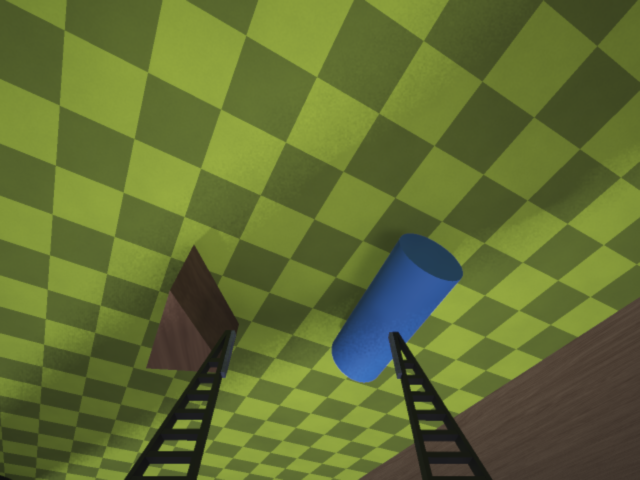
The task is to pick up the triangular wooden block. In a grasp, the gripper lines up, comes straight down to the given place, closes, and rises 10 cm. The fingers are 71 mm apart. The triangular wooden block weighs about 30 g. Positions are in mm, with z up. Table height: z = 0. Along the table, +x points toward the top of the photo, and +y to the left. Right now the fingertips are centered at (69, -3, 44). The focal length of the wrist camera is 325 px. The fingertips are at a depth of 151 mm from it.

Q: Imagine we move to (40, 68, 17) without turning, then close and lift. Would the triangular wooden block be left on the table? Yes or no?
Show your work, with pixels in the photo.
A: Open fingertips: (130, 326) and (252, 327)
Their height above the table: 17 mm
Way in: clear.
The fingers overlap it by 19 mm from their tips.
Width at the pads: 35 mm
Once gripped, the pads press on it about 20° from head-on.
Weight: about 30 g
Center of mass: (192, 321), 7 mm horizontally from the middle of where it's gripped
The pads can hold that.
Answer: No
